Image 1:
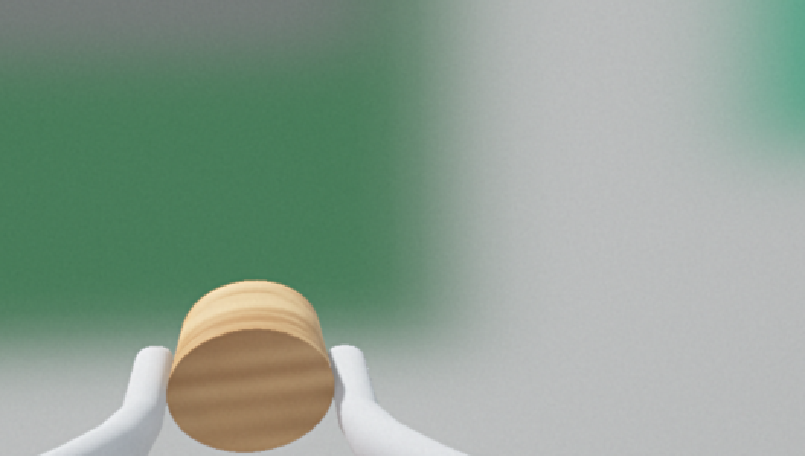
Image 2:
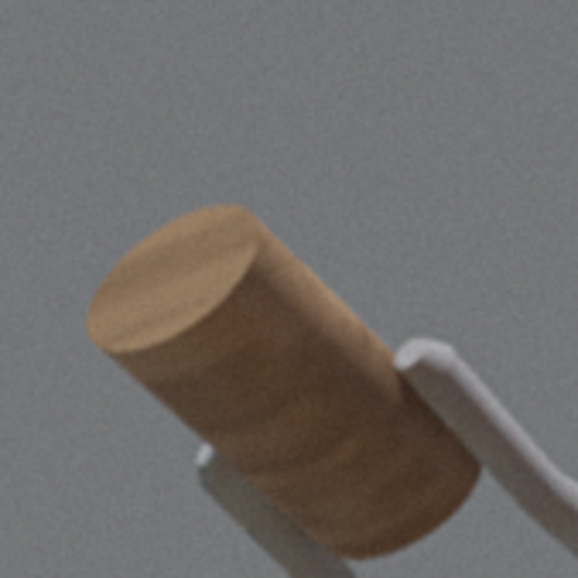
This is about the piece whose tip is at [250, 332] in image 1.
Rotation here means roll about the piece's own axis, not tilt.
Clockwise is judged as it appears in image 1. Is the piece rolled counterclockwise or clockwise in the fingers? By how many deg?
Counterclockwise, 6.7°
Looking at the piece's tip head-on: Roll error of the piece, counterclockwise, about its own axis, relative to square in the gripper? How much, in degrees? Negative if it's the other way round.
-6.7
